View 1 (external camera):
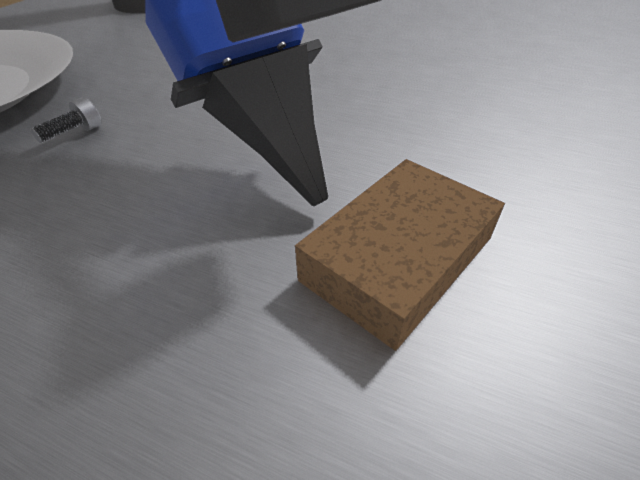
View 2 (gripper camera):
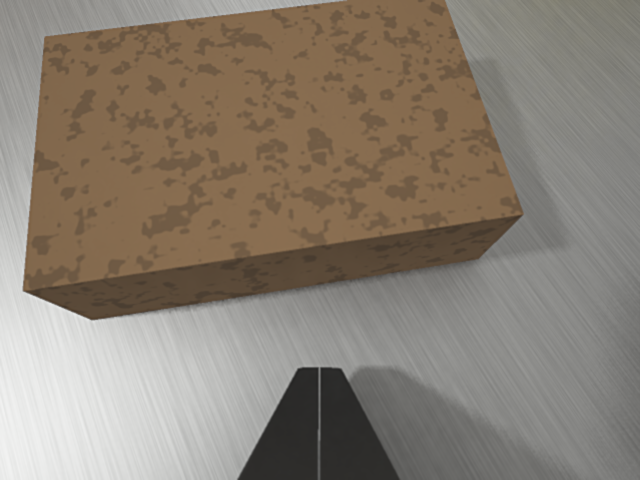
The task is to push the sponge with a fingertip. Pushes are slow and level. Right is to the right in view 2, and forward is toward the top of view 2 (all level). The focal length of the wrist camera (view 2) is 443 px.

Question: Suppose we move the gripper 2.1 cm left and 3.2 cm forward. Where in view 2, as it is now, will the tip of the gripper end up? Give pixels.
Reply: (228, 230)

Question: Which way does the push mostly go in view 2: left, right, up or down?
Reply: up

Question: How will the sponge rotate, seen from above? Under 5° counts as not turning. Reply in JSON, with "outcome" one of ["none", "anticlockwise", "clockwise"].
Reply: {"outcome": "clockwise"}

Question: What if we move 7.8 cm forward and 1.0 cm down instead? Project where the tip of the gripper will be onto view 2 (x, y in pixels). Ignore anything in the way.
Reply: (319, 92)
